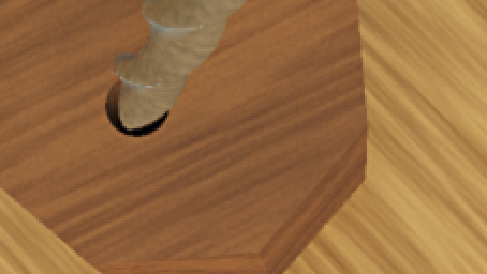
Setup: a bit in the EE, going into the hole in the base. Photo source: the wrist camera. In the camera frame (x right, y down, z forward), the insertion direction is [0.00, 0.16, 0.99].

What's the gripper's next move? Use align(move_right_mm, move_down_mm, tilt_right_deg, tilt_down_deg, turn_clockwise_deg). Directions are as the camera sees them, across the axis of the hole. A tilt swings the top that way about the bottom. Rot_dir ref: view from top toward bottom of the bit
align(-4.7, -6.7, -16, 0, 0)
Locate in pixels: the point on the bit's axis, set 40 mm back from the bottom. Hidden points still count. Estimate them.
(192, 3)
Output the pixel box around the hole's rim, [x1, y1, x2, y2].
[105, 74, 169, 136]
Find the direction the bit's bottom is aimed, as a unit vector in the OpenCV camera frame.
[-0.28, 0.16, 0.95]
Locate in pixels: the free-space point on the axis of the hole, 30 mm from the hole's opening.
(105, 52)
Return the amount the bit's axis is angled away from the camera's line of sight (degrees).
16.3°
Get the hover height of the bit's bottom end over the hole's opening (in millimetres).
33.5 mm
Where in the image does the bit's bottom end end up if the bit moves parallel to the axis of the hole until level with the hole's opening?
(167, 148)
